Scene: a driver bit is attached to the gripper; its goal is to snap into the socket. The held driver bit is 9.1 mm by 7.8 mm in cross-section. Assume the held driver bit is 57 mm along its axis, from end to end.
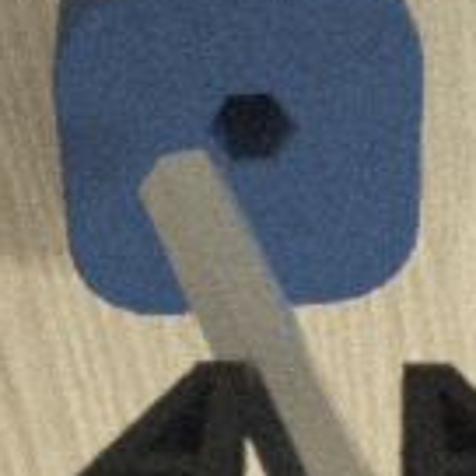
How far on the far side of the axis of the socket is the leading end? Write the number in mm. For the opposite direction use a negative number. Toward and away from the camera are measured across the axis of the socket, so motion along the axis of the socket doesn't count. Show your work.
Leading end at [179, 176], socket at [250, 129]
Gap along the axis ≈ 11.0 mm
Pushed straight in, it lands at [175, 127]
Its miss has a component of 10.8 px to the near side
Scale that way ≈ 8.09 px/mm
Offset = 10.8 / 8.09 = 1.3 mm
Answer: -1.3
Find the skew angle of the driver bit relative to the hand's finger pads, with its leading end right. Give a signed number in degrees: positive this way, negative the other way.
-22
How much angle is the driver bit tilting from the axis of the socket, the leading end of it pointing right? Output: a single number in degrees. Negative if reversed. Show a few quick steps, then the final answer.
Leading end at [179, 176]
30 mm back along its center line: [283, 398]
If it were straight, that would be at [191, 346]
The difference has a component of 84.8 px right
At about 11.41 px/mm, that's 84.8 / 11.41 = 7.4 mm
Its back end leans asin(7.4 / 30) = 14° that way, so its leading end points left
Answer: -14
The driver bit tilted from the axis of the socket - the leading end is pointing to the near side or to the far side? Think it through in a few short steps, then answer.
Leading end at [179, 176]
30 mm back along its center line: [283, 398]
If it were straight, that would be at [191, 346]
The difference has a component of 77.6 px to the far side
At about 9.26 px/mm, that's 77.6 / 9.26 = 8.4 mm
Its back end leans asin(8.4 / 30) = 16° that way, so its leading end points to the near side
Answer: near side
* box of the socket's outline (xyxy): [210, 95, 290, 163]
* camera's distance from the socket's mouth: 16.9 cm
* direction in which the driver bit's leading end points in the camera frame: [-0.36, -0.64, 0.68]
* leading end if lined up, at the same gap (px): [258, 178]
